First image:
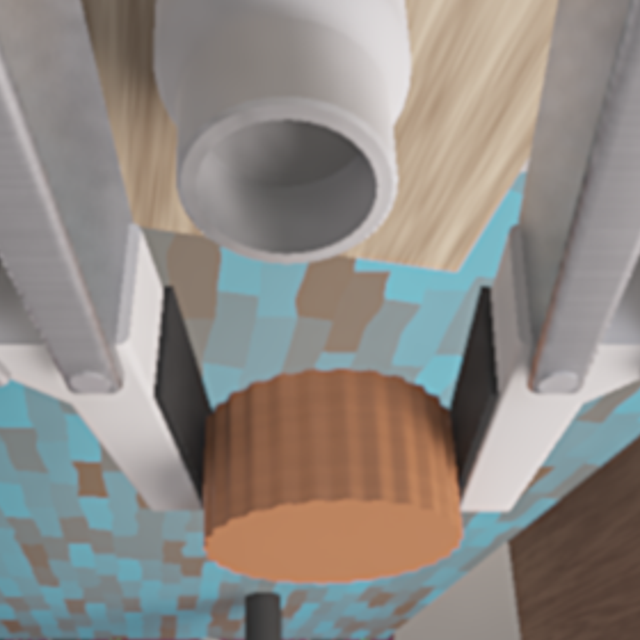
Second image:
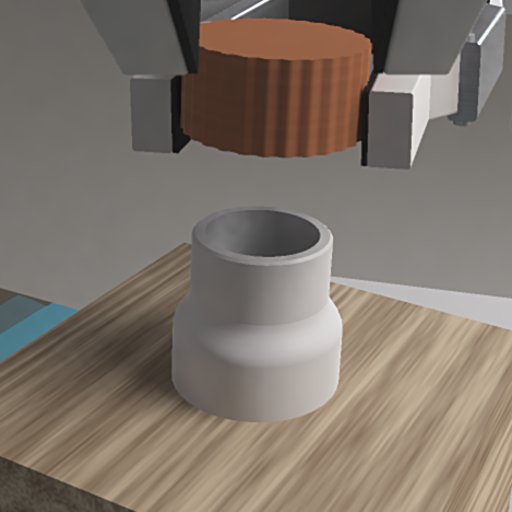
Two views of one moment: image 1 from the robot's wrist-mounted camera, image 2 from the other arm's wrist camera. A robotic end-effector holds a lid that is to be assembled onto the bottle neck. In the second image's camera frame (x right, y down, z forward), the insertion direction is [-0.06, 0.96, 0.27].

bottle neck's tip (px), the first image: (287, 194)
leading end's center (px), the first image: (328, 432)
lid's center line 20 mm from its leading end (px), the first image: (333, 539)
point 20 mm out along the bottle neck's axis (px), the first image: (291, 293)
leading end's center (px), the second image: (273, 127)
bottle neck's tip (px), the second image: (262, 232)
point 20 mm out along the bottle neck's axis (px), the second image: (266, 159)
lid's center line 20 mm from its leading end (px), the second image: (277, 43)
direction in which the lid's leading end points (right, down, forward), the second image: [-0.06, 0.96, 0.27]
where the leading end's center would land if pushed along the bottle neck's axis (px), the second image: (265, 265)
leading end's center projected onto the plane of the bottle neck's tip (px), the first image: (320, 267)

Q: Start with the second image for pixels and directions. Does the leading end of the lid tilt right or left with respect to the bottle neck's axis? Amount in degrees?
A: 0°

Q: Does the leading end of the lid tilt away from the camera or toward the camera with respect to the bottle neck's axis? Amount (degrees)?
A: 0°

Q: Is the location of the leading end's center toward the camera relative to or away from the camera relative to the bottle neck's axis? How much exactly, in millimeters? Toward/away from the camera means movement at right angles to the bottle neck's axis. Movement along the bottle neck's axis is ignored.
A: toward, 20.0 mm

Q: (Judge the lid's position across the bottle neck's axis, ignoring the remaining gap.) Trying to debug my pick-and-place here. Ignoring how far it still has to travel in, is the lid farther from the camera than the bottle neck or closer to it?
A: Closer
